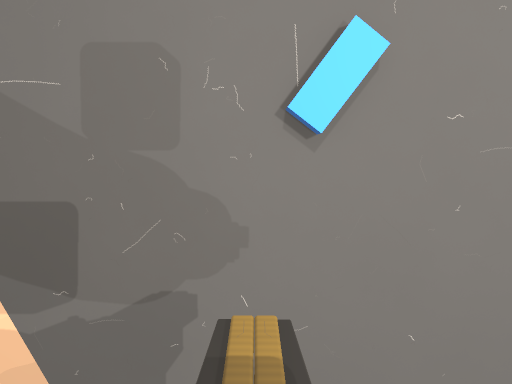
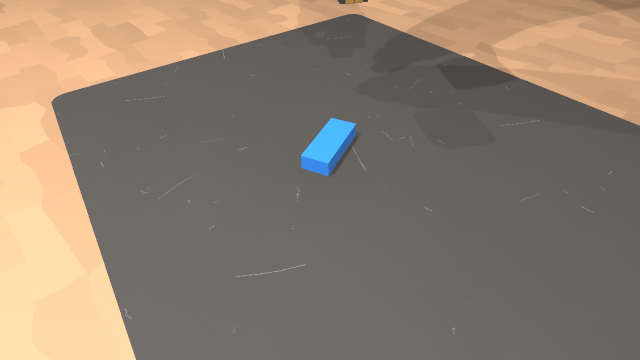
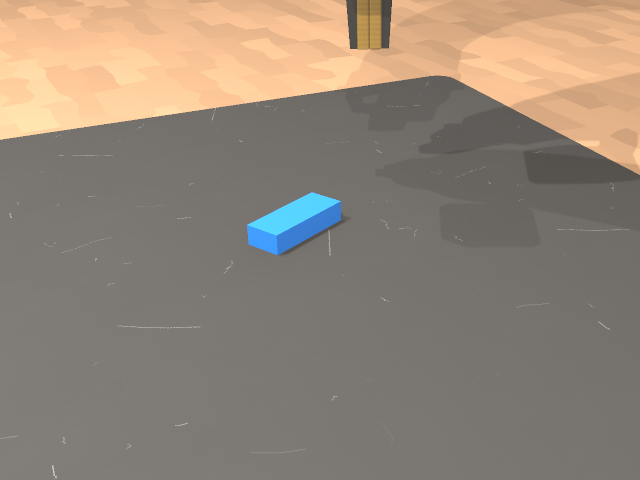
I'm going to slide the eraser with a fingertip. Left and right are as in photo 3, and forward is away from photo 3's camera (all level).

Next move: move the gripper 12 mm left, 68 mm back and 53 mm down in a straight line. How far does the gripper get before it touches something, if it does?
All the way
